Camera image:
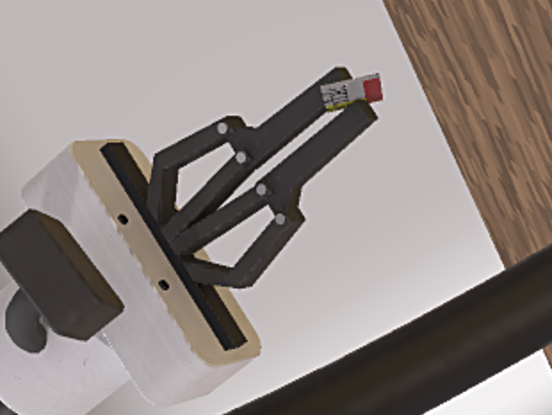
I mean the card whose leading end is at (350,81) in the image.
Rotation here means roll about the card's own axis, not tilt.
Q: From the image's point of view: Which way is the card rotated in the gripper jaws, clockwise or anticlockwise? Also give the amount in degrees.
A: Clockwise, 19.6°
